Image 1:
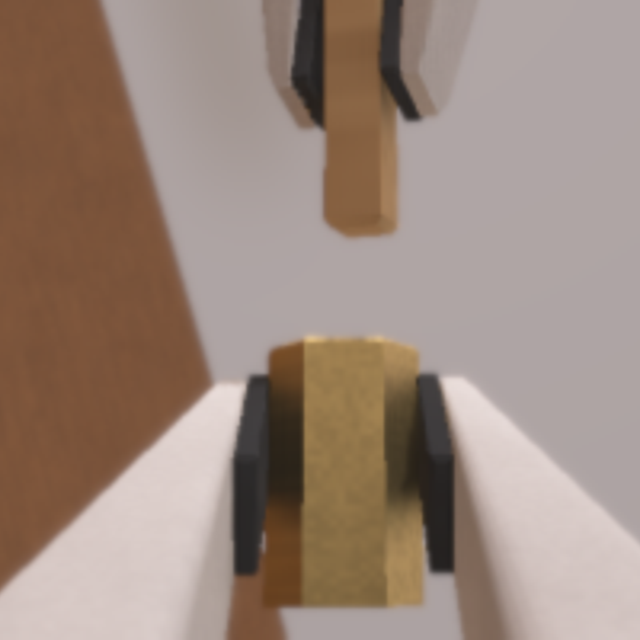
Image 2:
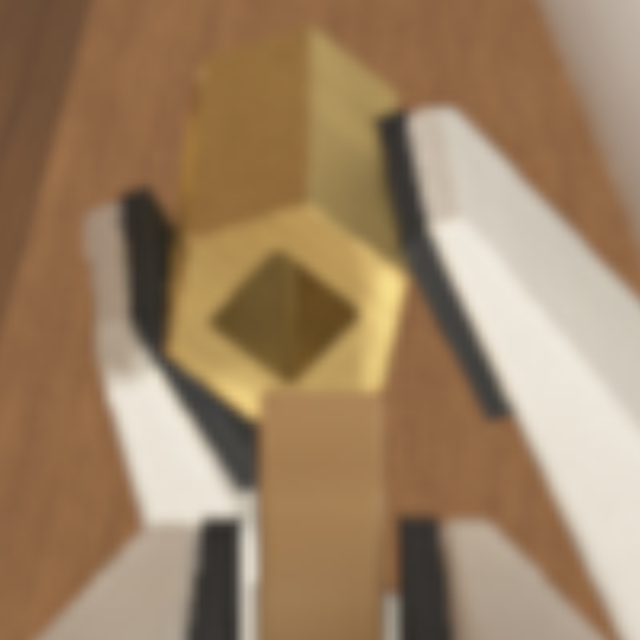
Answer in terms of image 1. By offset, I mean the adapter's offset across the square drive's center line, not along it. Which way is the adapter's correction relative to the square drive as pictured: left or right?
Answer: Right

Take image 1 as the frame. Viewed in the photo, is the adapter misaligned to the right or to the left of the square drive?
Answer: Left

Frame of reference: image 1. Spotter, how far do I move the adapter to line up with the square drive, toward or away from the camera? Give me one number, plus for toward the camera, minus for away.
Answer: +1 mm
